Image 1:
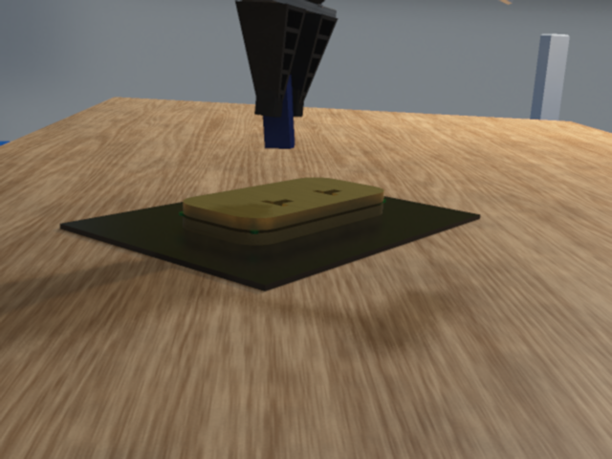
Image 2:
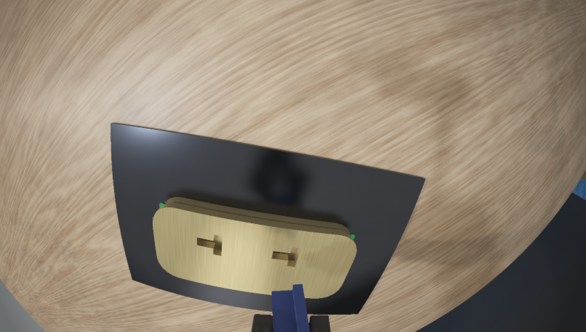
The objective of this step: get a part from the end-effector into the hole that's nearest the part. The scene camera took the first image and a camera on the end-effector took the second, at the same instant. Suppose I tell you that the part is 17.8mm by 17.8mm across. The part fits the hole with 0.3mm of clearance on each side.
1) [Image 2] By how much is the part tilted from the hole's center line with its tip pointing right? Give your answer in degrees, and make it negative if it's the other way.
-2
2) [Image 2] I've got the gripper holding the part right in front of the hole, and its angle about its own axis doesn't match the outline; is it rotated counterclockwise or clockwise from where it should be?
It's rotated 11° counterclockwise from where it should be.
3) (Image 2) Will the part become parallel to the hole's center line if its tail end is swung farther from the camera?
No
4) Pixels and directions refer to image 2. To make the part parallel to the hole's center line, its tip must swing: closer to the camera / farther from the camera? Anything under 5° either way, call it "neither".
Farther
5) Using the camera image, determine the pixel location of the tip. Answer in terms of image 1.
[284, 146]
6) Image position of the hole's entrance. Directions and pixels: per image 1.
[280, 202]
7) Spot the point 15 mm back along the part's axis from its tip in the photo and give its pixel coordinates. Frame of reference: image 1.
[282, 122]
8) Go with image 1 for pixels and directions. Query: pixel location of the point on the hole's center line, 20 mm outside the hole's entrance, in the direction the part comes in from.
[282, 170]
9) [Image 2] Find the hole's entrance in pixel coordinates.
[285, 256]
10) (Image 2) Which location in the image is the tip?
[286, 293]
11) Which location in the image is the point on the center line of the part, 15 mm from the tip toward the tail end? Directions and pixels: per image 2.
[288, 314]
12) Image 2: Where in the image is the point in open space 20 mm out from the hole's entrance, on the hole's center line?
[286, 276]
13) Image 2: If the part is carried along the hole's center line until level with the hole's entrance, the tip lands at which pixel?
[284, 256]
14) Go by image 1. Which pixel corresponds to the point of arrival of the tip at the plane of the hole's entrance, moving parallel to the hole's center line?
[281, 201]
